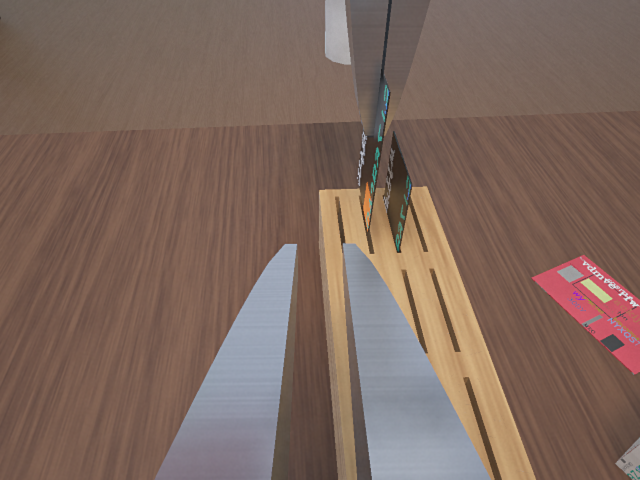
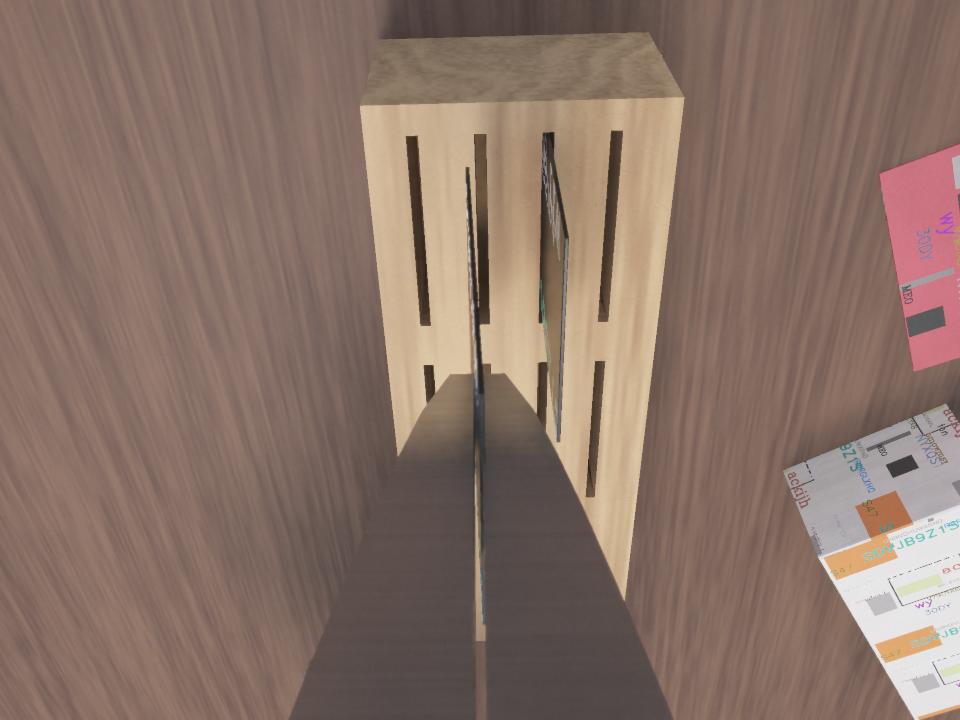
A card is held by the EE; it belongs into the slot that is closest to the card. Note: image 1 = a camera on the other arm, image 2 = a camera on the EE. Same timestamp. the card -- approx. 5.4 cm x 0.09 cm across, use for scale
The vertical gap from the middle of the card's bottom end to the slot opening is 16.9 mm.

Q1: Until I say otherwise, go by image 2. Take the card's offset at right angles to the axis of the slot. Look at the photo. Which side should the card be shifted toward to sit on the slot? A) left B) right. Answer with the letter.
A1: B
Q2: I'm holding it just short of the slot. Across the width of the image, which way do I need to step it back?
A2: To the right.
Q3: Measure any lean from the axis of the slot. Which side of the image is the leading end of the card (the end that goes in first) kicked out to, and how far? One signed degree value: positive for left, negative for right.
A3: 2°
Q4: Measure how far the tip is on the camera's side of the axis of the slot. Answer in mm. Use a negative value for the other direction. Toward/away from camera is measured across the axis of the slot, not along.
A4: -0.2
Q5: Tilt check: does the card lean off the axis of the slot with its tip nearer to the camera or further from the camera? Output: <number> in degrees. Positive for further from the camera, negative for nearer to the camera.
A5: 1
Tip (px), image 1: [362, 203]
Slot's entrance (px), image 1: [366, 222]
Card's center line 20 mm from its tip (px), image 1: [366, 176]
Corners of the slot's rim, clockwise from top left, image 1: [358, 195], [362, 195], [374, 253], [369, 253]
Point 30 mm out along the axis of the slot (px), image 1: [370, 186]
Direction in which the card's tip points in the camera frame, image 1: [-0.04, 0.72, 0.69]
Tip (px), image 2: [469, 269]
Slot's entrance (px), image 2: [482, 236]
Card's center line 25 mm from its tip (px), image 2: [472, 324]
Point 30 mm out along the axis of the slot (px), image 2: [483, 297]
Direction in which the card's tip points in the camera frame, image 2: [-0.03, -0.58, 0.81]
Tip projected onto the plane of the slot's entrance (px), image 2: [469, 236]
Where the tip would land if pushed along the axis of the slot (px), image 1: [360, 223]
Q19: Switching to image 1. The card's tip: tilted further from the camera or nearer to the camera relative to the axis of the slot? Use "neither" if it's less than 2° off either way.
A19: neither
